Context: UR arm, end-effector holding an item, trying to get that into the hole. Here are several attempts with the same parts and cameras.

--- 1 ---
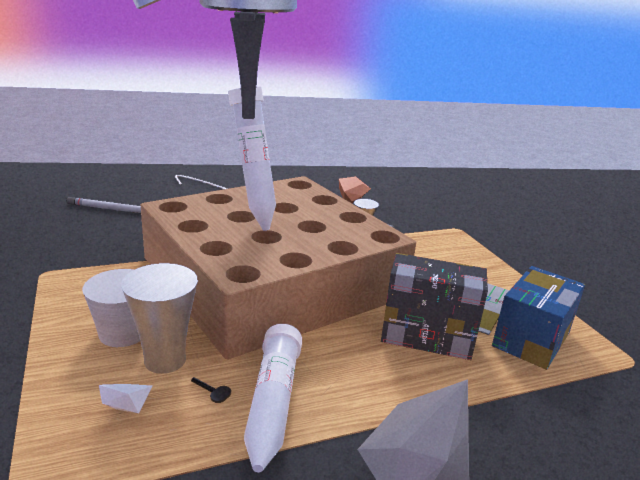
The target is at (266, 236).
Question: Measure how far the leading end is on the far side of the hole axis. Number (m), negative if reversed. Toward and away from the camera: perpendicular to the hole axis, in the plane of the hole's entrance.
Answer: 0.0122
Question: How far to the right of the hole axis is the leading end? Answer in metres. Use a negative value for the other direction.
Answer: -0.0005

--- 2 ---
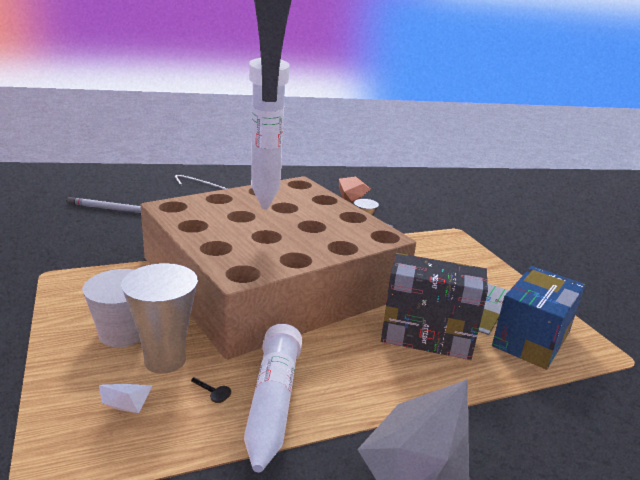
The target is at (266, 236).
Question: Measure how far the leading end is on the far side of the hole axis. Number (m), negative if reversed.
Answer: -0.0001
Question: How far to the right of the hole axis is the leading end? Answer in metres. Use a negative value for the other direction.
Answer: -0.0021

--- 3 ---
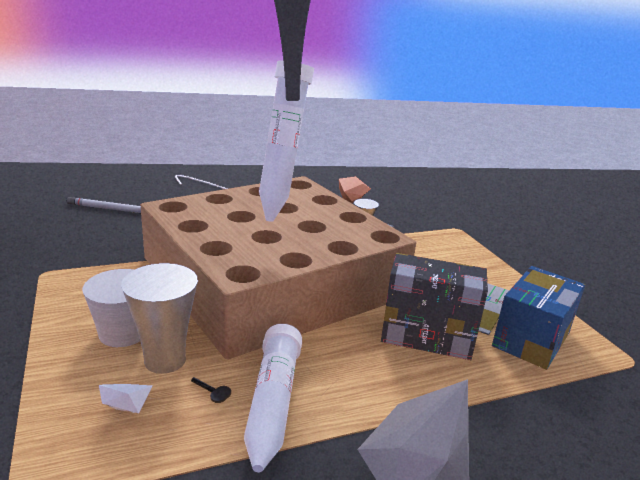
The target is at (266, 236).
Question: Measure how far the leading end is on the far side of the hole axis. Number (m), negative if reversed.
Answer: -0.0309
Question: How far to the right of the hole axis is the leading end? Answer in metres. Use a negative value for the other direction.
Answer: 0.0021

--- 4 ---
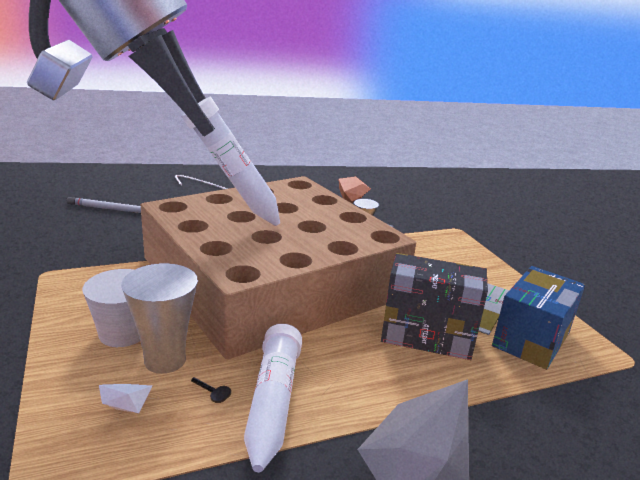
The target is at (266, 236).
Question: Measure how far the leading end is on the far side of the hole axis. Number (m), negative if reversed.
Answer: 0.0176
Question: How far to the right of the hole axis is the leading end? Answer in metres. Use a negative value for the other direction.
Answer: 0.0096
